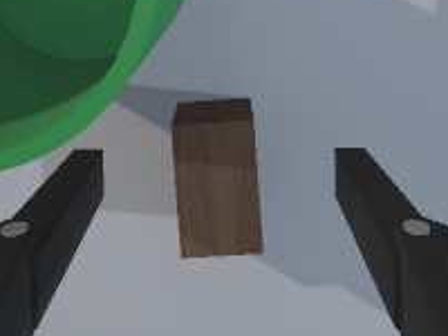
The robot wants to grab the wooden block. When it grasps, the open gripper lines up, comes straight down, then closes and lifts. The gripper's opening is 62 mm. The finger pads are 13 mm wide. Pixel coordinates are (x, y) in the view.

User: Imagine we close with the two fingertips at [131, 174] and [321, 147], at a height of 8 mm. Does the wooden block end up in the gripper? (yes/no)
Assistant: yes
